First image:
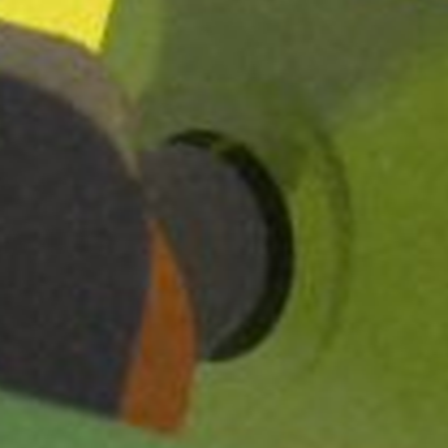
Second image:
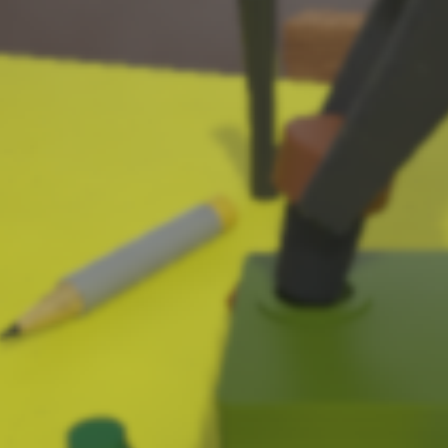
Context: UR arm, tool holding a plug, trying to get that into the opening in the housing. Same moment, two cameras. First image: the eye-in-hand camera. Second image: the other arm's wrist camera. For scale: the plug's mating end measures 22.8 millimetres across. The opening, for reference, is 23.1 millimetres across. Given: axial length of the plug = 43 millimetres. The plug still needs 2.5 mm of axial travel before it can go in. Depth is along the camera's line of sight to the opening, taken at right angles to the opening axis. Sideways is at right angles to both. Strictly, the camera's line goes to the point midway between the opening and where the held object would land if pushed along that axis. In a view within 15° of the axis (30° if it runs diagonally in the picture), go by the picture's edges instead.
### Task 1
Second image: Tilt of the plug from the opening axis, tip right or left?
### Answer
Left

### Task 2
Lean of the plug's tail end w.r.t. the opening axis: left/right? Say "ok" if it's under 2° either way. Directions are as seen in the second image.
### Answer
Right

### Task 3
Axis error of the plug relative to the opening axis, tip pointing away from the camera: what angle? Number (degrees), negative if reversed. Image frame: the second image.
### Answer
1.5

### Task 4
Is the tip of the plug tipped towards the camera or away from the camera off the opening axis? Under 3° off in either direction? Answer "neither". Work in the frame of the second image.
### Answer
neither
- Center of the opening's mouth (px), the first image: (203, 244)
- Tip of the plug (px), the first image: (177, 243)
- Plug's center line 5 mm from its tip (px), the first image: (154, 257)
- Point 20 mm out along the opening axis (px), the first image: (67, 278)
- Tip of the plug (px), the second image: (308, 283)
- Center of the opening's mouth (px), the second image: (313, 291)
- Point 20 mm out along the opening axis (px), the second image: (312, 224)
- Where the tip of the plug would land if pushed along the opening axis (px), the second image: (308, 291)
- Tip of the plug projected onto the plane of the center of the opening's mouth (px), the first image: (192, 239)
